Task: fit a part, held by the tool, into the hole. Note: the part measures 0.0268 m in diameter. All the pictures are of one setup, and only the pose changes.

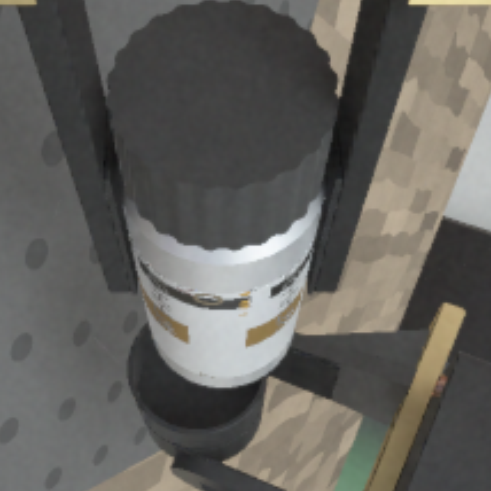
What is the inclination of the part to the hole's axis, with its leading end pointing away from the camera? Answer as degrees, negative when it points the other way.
-1.7

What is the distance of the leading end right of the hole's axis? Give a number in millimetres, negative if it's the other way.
+5.6

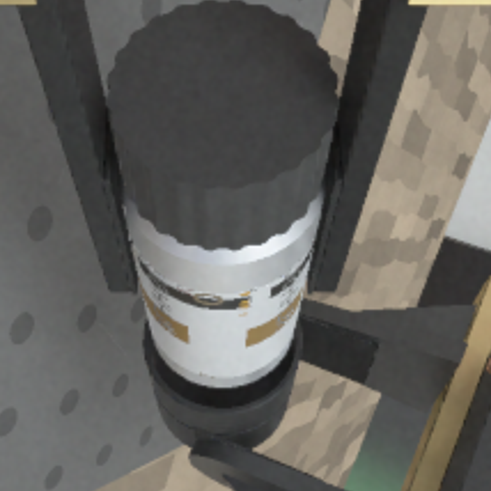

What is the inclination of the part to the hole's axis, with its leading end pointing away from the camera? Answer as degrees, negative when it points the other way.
-0.1

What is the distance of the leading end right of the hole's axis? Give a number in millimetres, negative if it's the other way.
0.0

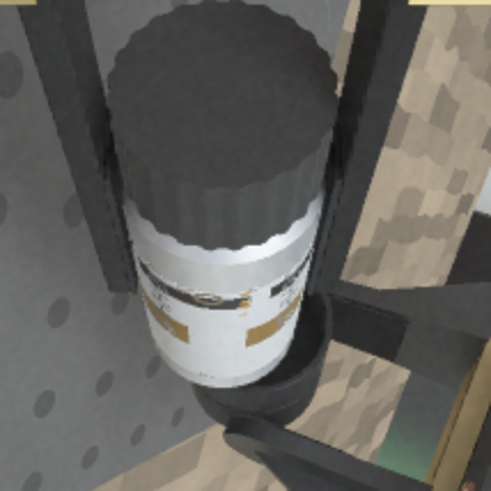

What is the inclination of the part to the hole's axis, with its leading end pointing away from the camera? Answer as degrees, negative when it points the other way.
-1.5

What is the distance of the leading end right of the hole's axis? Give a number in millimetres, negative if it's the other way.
-6.4

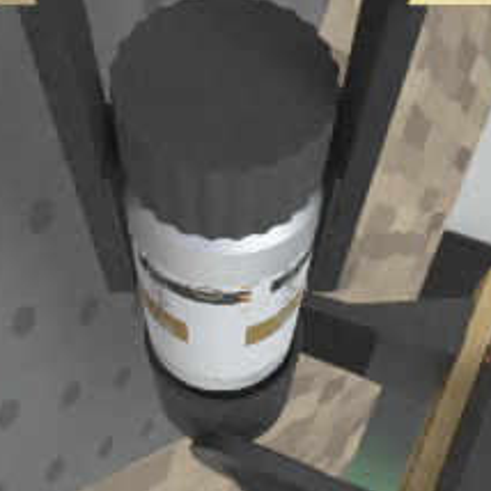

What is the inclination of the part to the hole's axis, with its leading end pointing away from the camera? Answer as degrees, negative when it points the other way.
-3.0

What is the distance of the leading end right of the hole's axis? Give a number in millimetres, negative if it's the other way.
-0.5

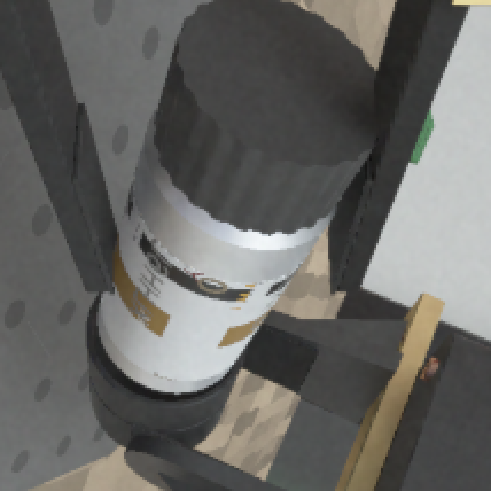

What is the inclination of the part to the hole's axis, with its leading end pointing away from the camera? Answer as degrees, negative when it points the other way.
-3.8

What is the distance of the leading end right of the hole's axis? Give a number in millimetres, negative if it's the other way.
0.0

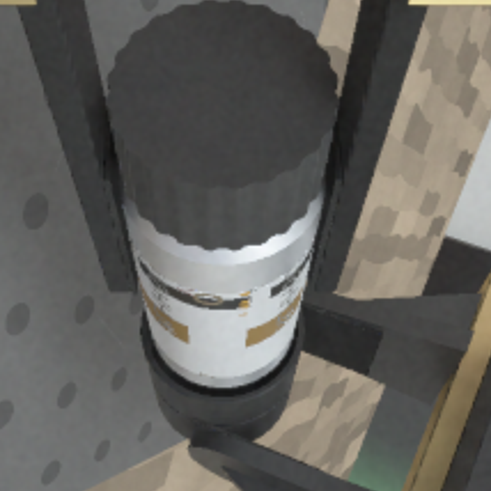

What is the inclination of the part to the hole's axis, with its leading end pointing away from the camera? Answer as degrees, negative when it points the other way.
0.0

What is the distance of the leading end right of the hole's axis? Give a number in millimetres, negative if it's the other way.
0.0

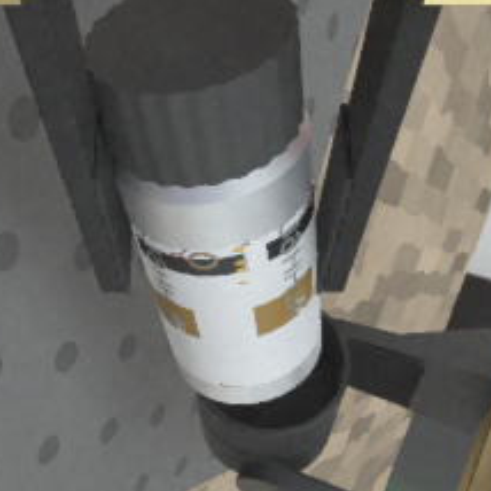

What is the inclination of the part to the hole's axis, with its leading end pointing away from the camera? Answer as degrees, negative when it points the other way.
-12.1

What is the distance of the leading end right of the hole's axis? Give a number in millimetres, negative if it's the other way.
-4.3

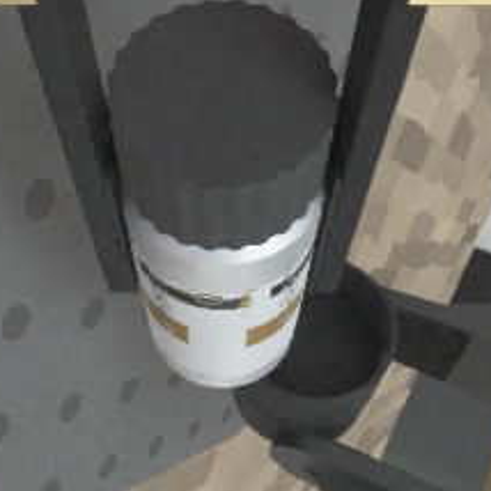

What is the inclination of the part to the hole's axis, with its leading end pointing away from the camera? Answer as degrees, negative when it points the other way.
0.0

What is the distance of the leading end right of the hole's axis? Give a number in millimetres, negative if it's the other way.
-17.7
